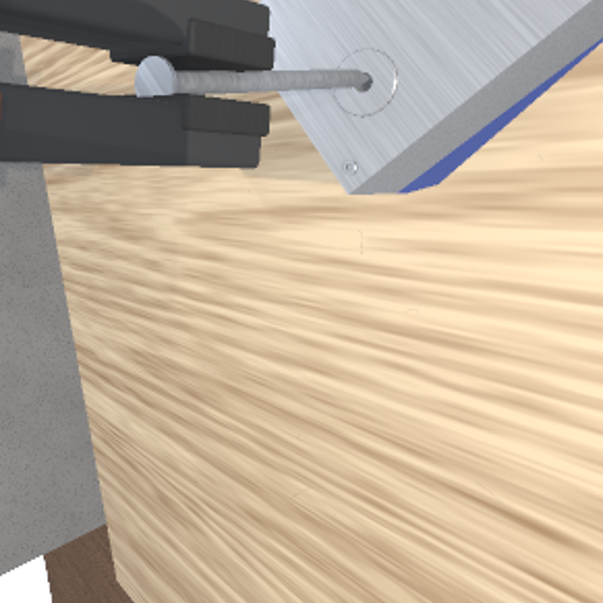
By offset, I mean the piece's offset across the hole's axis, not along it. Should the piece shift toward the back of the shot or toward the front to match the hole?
Toward the back
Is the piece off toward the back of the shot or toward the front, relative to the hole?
Toward the front
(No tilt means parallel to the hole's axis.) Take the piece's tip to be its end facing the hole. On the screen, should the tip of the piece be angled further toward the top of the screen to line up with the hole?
No
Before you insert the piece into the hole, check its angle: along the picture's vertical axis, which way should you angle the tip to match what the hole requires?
Down
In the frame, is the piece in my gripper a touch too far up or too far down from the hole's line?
up
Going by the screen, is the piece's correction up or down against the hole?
The correction is down on the screen.
